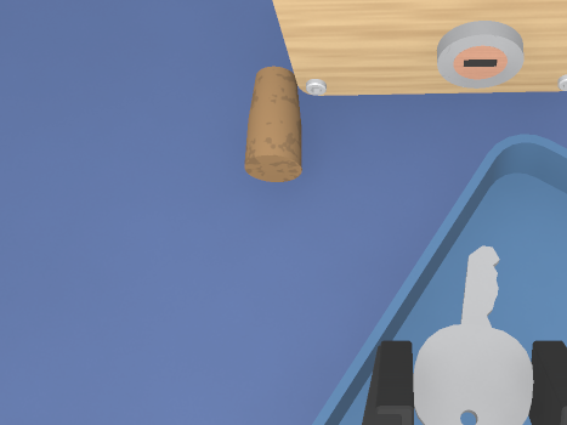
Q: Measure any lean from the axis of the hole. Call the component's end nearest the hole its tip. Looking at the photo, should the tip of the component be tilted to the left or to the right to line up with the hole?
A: To the left.
